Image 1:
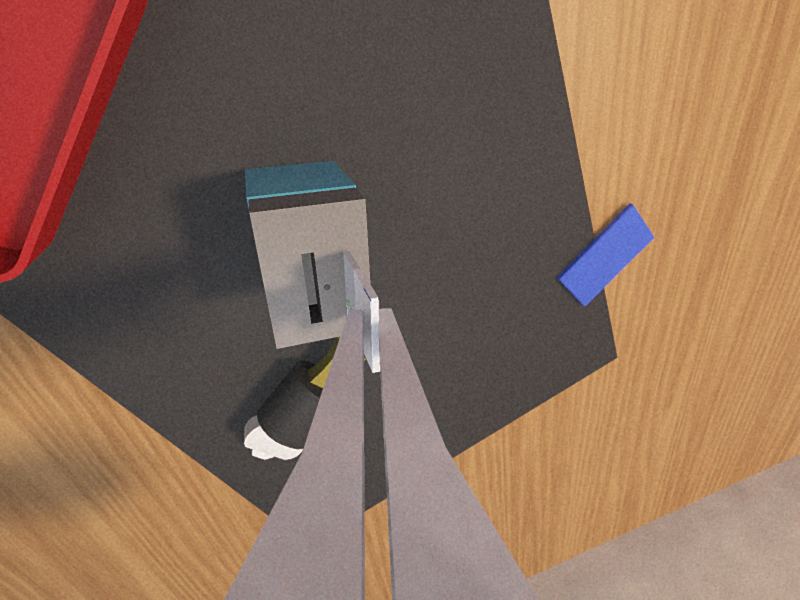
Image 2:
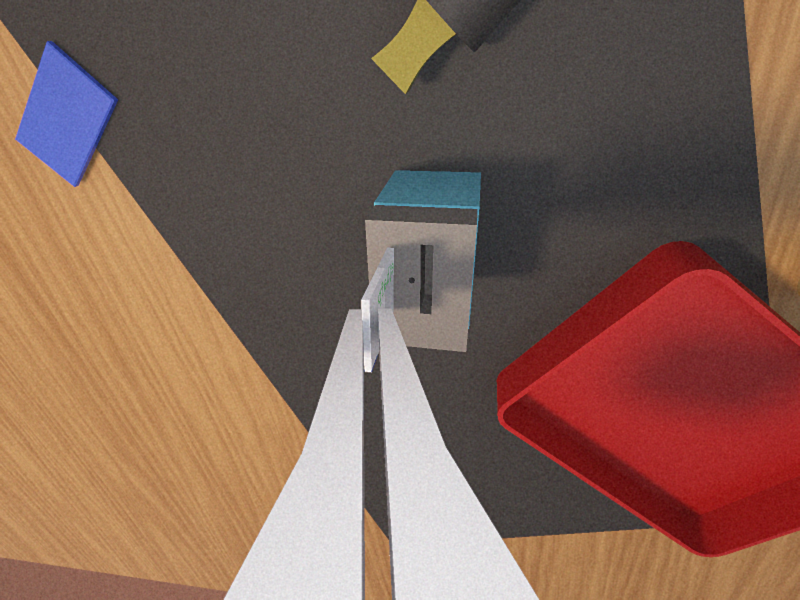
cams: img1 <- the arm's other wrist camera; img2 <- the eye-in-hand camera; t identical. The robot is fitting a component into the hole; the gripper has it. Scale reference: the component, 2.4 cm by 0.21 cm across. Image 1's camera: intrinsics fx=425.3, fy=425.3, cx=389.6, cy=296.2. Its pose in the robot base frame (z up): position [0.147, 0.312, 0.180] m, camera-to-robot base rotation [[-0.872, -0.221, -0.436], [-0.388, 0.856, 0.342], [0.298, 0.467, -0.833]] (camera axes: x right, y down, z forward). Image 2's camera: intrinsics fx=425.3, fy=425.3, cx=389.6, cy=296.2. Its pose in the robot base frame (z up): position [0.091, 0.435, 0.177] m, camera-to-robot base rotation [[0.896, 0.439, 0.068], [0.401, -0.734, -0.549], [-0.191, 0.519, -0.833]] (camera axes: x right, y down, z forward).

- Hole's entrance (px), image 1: (312, 289)
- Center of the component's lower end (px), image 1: (348, 284)
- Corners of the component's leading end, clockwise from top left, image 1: (343, 251), (349, 250), (353, 314), (347, 315)
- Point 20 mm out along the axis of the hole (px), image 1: (322, 321)
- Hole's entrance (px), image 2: (426, 281)
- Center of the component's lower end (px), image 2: (390, 280)
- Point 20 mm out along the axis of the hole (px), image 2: (418, 315)
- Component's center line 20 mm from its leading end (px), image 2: (376, 313)
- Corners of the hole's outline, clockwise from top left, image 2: (420, 244), (433, 245), (431, 314), (419, 313)
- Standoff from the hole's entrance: 1.0 mm
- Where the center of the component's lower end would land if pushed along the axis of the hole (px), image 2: (391, 279)
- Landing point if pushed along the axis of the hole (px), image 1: (347, 283)
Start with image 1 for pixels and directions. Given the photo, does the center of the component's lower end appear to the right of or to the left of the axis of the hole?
Right
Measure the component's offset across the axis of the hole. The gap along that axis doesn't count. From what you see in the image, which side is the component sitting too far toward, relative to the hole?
The right
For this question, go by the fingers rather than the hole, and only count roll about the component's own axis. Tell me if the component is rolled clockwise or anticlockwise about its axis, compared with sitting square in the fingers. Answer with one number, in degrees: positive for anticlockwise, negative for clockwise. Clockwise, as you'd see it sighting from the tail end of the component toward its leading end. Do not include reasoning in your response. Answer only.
0
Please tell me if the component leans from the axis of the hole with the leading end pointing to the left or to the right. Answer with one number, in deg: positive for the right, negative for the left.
-1
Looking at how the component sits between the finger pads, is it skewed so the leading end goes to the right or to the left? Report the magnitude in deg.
15° left
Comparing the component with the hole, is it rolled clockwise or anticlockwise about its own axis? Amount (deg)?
2° clockwise
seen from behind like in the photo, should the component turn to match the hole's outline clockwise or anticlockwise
anticlockwise
